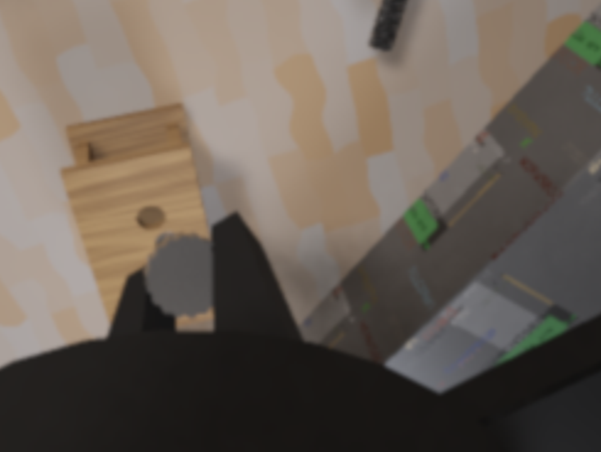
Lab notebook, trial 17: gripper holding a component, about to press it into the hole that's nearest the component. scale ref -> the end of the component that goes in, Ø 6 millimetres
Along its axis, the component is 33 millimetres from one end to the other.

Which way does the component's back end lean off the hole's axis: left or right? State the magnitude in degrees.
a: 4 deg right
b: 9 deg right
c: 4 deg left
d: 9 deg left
a

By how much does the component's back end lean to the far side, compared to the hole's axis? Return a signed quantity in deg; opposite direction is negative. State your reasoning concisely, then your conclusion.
If it were straight, the component would be seen about 37° from end-on
It's seen about 11° from end-on
Its back end leans 37 - 11 = 26° to the near side, so its tip points to the far side
Final answer: -26

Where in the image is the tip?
x=167, y=245

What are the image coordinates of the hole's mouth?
x=151, y=217

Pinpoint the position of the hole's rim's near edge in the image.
x=150, y=205

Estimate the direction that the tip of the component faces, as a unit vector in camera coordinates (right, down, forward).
[-0.14, -0.07, 0.99]

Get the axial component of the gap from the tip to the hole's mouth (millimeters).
12.7 mm

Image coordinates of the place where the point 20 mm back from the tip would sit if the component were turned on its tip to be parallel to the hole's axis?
x=174, y=307

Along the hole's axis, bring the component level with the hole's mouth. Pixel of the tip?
x=164, y=212
